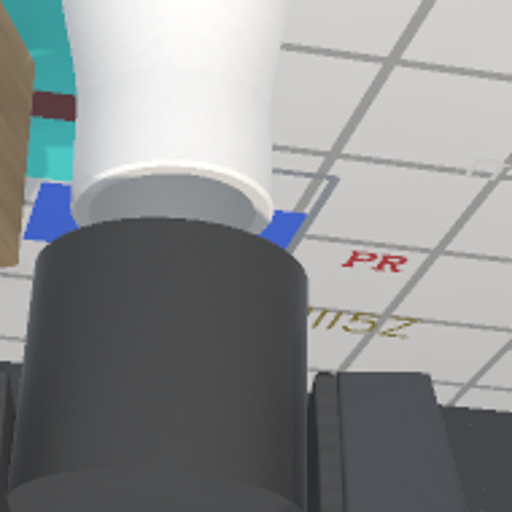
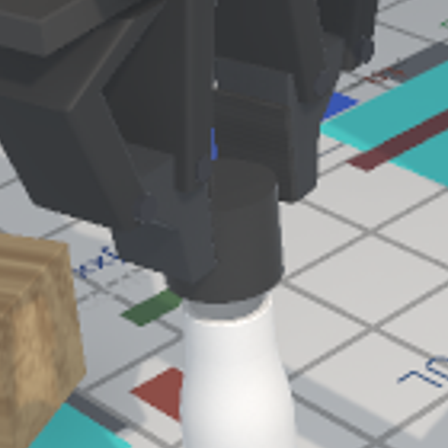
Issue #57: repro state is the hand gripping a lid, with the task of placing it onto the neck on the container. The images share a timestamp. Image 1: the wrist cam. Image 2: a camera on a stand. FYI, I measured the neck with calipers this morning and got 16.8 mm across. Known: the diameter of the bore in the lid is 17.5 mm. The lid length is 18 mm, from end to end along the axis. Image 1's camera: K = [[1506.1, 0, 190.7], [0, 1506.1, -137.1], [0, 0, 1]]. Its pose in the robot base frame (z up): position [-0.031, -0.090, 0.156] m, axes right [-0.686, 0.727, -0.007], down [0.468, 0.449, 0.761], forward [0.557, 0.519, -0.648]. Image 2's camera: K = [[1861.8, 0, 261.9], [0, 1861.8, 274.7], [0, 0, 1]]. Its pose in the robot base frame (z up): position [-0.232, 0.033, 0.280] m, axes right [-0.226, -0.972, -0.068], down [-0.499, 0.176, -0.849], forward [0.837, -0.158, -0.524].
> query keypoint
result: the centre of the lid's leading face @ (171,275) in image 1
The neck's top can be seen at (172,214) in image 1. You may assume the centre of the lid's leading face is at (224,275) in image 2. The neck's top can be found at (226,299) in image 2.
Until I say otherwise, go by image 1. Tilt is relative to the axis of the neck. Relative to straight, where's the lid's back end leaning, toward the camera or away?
It's leaning away from the camera.
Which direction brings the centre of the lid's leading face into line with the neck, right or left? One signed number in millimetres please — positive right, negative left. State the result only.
0
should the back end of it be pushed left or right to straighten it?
right
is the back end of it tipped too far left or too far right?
left
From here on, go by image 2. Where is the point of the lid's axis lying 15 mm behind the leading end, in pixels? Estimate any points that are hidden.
(217,201)
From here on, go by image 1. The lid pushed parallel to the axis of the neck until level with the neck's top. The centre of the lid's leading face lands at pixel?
(172,214)
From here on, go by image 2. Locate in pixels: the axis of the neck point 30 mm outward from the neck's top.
(213,155)
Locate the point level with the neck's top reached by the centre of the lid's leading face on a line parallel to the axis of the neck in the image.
(226,299)
